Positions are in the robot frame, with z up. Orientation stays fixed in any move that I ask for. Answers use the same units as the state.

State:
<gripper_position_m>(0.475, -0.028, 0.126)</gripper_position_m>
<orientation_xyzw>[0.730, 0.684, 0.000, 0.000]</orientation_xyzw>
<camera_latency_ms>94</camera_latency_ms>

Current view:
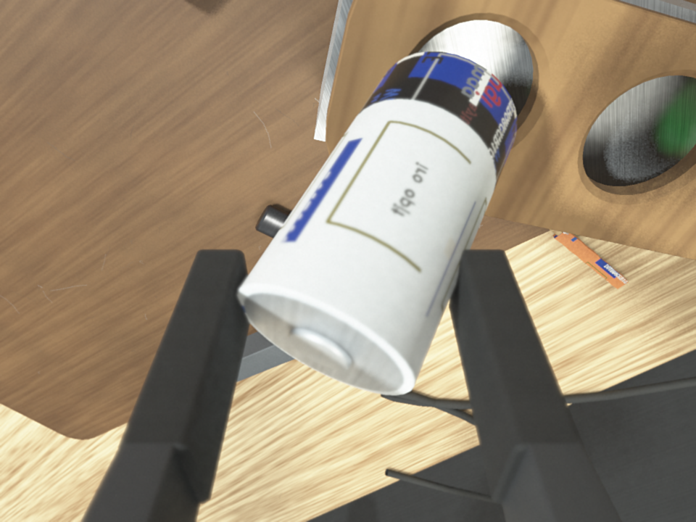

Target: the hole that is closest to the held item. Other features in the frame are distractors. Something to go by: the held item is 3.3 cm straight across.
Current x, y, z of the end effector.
(0.475, -0.028, 0.126)
